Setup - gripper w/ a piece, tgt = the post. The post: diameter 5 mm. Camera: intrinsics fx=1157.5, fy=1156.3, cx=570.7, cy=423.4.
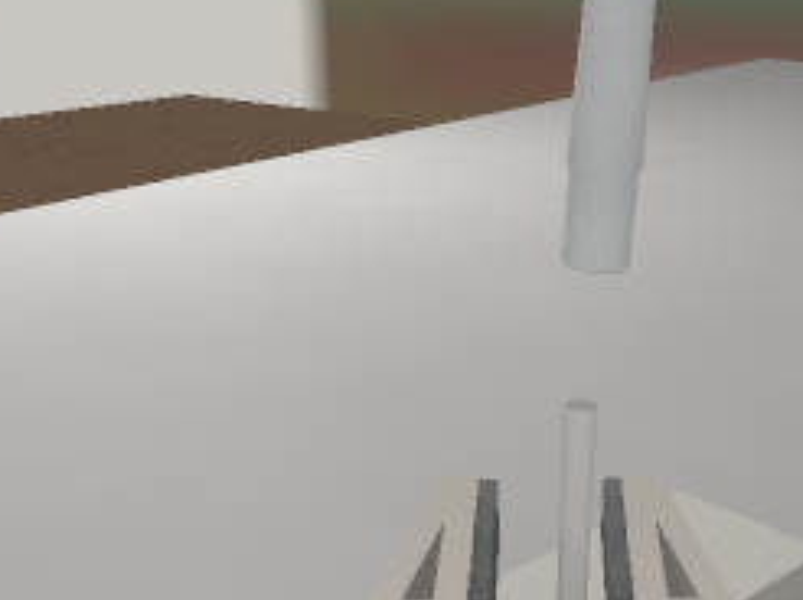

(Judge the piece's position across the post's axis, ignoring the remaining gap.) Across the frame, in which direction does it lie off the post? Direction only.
right

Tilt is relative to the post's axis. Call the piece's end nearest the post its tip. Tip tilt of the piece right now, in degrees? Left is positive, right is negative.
+3°

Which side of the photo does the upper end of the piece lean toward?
The right.
